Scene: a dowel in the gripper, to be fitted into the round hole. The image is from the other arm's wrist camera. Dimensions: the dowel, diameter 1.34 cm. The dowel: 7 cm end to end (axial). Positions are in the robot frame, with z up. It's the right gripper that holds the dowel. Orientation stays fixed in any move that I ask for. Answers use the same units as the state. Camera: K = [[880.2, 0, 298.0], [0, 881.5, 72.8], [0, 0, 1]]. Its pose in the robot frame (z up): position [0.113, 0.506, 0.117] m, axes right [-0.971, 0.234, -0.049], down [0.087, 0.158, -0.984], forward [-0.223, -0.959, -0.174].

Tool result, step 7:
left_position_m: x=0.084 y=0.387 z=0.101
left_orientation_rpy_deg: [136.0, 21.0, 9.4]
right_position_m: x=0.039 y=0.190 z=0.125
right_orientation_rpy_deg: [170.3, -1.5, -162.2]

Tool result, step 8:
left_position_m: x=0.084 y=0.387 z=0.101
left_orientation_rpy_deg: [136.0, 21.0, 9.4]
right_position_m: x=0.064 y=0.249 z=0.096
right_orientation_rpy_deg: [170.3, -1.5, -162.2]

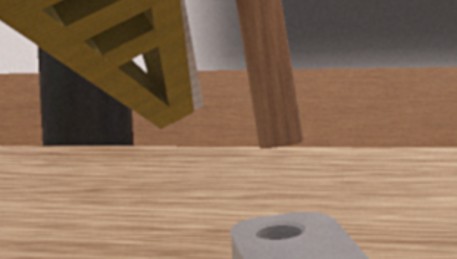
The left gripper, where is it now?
x=0.084 y=0.387 z=0.101

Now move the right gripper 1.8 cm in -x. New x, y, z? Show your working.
Now at x=0.064 y=0.249 z=0.096
Move by x=-0.018 y=0.000 z=0.000
x: 0.064 - 0.018 = 0.046
y: 0.249 + 0.000 = 0.249
z: 0.096 + 0.000 = 0.096
Answer: x=0.046 y=0.249 z=0.096

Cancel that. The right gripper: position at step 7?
x=0.039 y=0.190 z=0.125
